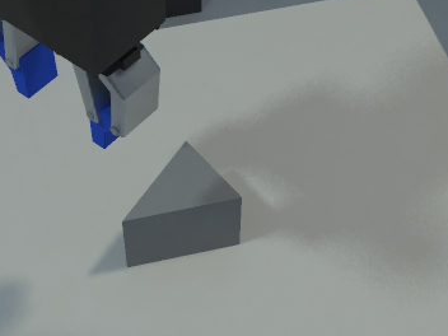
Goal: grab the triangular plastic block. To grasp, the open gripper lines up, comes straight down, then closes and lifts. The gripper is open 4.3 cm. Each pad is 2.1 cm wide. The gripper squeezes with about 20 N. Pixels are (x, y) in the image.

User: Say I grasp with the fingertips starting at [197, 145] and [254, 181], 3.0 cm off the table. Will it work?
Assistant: No.
